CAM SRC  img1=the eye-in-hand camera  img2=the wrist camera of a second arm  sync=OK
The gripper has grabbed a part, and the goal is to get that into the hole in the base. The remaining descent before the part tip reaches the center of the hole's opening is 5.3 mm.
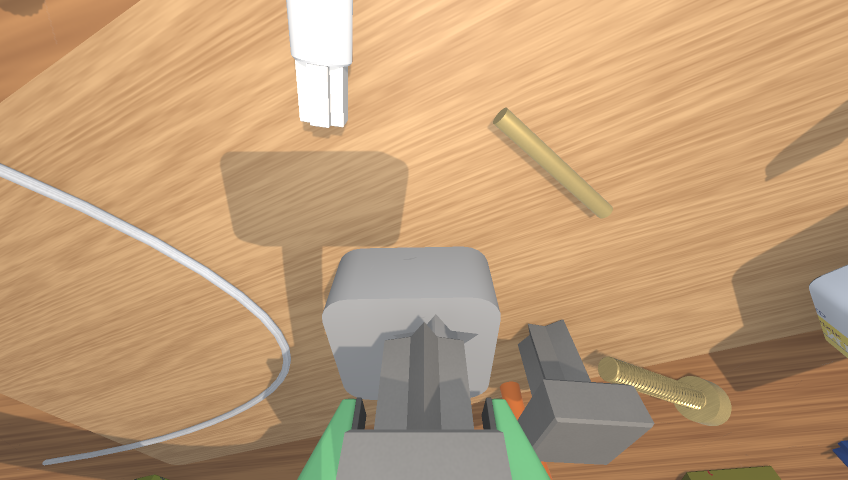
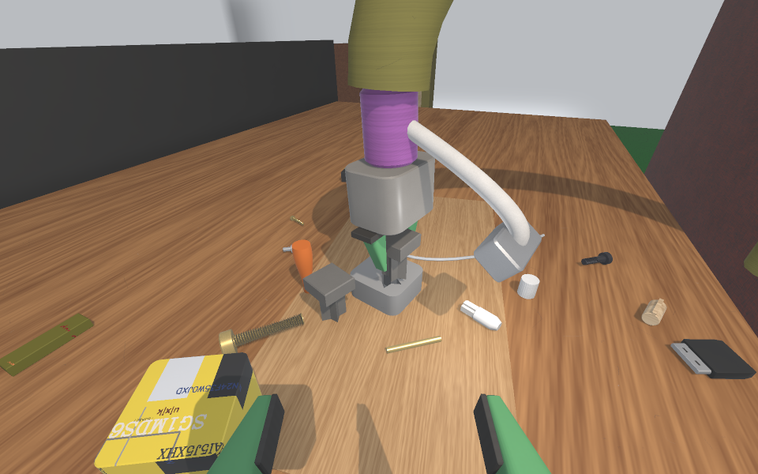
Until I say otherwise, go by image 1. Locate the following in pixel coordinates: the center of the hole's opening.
(435, 343)

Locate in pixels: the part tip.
(424, 346)

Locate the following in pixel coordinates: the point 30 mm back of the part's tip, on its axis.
(424, 443)

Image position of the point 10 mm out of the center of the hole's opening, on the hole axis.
(436, 368)

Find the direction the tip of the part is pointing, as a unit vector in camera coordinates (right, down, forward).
[0.00, -0.59, 0.81]

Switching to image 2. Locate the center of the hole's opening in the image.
(388, 278)

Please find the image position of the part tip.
(395, 274)

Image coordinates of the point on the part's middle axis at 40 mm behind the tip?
(395, 242)

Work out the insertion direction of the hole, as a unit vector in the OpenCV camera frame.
[0.01, 0.84, 0.54]

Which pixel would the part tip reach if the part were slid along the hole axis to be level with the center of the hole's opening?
(395, 278)

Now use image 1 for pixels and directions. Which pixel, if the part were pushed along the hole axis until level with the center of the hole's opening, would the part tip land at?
(424, 333)

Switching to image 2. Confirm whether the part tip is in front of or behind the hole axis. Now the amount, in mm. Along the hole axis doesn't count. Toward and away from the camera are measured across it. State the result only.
behind, 0.4 mm

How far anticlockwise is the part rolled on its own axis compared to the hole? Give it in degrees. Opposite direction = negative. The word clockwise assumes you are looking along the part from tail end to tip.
-1

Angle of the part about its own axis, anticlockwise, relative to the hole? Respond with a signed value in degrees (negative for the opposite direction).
-1

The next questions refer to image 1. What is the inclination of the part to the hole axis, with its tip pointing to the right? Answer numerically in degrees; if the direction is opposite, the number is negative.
0
